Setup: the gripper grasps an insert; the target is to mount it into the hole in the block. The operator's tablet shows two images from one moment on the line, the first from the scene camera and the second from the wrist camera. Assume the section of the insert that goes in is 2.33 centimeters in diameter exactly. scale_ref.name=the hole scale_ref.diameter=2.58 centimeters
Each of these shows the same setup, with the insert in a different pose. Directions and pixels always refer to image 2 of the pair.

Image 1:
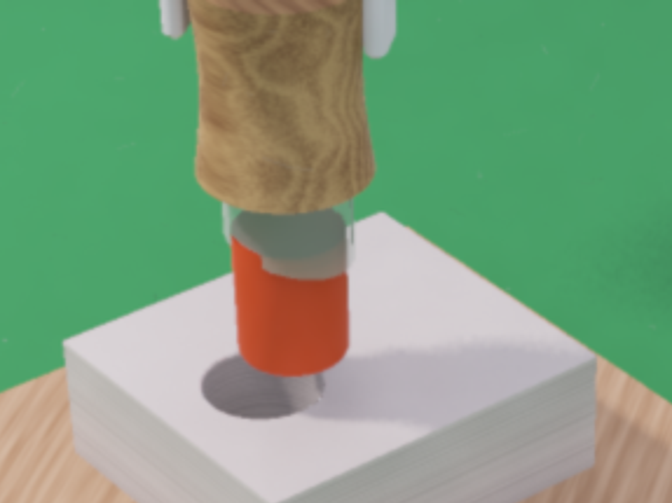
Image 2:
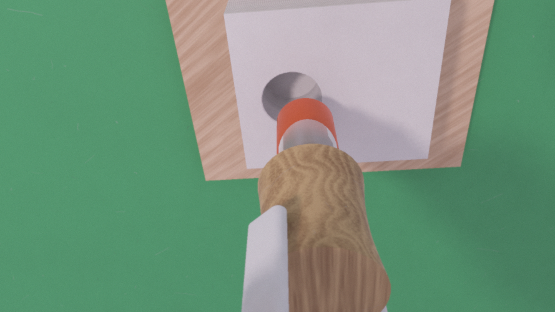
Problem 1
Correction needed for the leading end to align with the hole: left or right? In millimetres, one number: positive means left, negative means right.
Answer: +4.8
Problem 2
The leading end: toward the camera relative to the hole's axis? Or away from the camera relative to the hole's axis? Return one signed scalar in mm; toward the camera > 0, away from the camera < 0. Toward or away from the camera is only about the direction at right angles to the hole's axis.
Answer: -5.1
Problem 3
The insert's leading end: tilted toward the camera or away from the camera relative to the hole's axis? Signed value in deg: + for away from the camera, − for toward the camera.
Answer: 0
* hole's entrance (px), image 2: (292, 99)
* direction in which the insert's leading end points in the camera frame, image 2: [0.00, -0.57, 0.82]

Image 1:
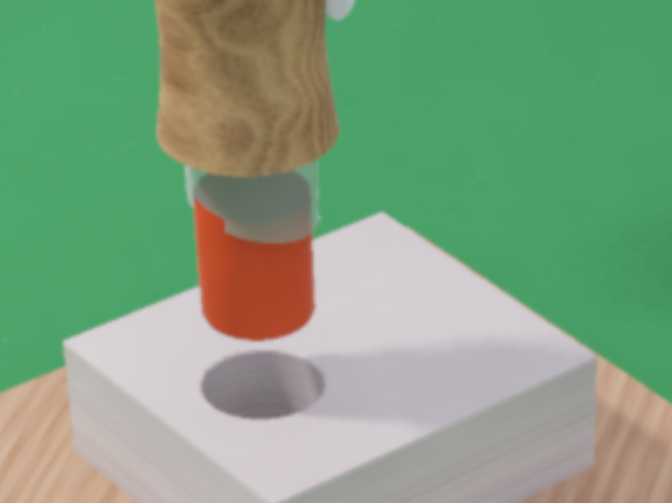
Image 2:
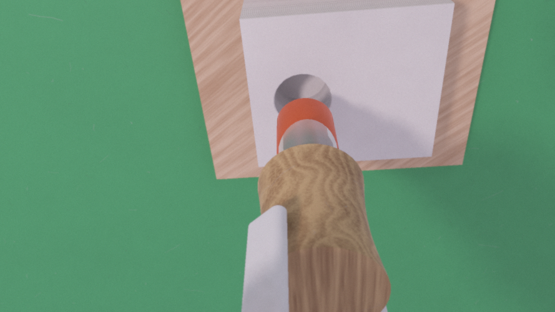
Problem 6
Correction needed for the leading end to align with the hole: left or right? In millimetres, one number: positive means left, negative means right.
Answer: 0.0
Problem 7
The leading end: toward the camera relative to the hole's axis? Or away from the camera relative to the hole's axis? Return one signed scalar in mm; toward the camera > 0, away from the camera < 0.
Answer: 0.0
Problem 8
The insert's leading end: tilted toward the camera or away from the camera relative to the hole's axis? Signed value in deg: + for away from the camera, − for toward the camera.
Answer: 0
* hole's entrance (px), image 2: (302, 100)
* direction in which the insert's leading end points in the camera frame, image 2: [0.00, -0.57, 0.82]
